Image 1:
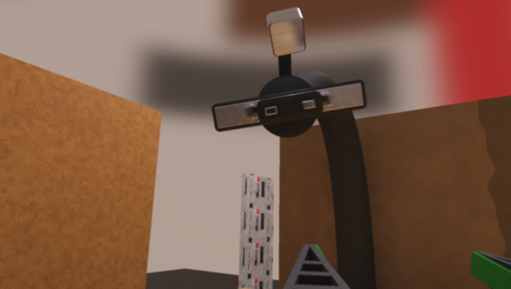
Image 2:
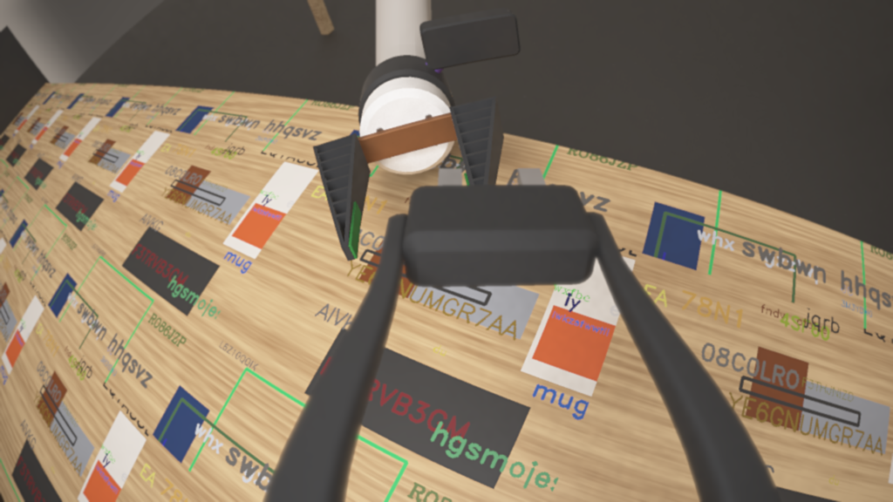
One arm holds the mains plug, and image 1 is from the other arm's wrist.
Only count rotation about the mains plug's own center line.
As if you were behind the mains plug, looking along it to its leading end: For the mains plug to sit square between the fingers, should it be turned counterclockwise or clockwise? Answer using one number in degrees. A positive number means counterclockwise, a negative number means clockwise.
0.0
